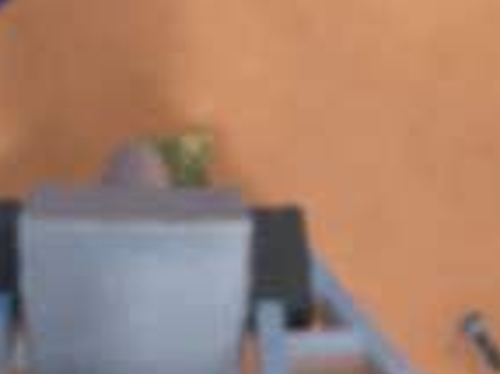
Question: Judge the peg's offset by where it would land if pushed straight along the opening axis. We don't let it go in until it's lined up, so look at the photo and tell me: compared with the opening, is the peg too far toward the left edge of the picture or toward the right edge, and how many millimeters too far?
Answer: Toward the left edge, 7.1 mm
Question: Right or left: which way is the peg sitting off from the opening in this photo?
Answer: left
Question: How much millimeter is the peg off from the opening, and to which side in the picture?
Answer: 7.1 mm to the left
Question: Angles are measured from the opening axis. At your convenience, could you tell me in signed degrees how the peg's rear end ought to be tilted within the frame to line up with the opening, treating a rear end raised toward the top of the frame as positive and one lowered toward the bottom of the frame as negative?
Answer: +20°
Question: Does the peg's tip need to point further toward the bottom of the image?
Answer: Yes
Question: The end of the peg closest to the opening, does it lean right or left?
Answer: It leans left.
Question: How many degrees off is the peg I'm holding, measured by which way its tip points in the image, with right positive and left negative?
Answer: -2°
